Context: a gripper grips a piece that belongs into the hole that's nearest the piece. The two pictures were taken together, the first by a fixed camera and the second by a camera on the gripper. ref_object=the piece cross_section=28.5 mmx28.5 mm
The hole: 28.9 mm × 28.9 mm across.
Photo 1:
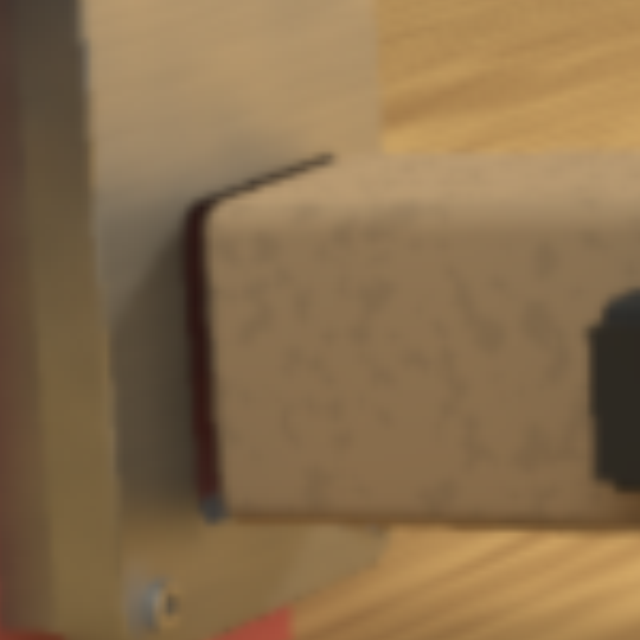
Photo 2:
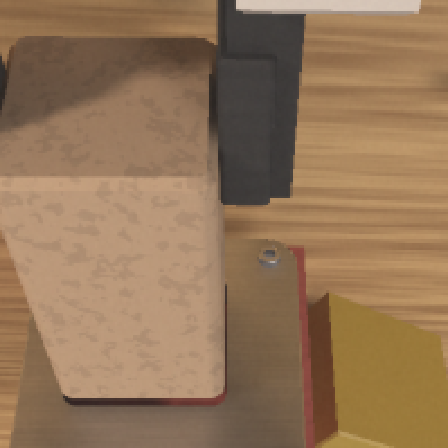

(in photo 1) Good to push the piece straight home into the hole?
Yes. It's lined up and straight, so push it straight in.
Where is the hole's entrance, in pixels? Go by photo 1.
(271, 338)
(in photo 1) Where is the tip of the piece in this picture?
(285, 337)
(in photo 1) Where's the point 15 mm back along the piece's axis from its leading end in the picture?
(442, 338)
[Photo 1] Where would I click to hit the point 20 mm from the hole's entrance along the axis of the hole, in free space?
(480, 340)
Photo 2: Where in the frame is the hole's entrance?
(148, 338)
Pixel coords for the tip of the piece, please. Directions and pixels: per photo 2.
(147, 334)
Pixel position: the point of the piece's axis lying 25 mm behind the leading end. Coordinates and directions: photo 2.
(130, 241)
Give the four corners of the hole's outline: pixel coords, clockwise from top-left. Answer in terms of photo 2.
(77, 276), (227, 277), (226, 406), (61, 406)
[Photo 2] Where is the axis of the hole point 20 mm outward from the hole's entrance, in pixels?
(136, 267)
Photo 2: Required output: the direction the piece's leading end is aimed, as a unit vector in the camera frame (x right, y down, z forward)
[-0.02, 0.49, 0.87]
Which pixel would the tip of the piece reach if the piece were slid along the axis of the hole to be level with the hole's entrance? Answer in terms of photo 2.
(147, 338)
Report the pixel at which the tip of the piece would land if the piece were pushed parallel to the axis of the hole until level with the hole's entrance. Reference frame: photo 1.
(271, 337)
